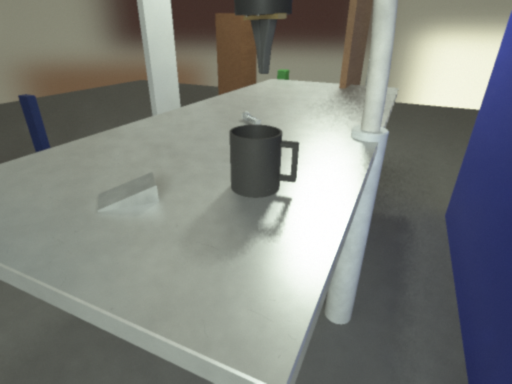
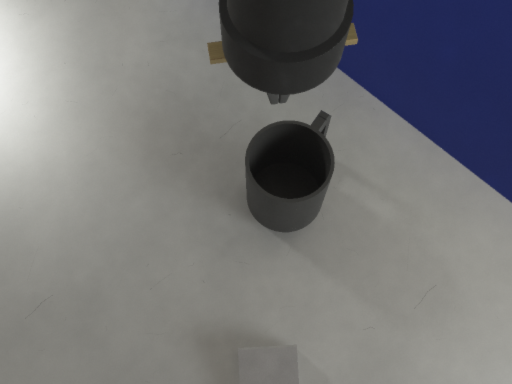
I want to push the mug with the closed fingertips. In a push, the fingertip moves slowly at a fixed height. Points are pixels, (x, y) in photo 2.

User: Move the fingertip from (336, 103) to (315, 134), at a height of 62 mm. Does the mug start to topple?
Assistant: No

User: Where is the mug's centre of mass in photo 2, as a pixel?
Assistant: (289, 177)
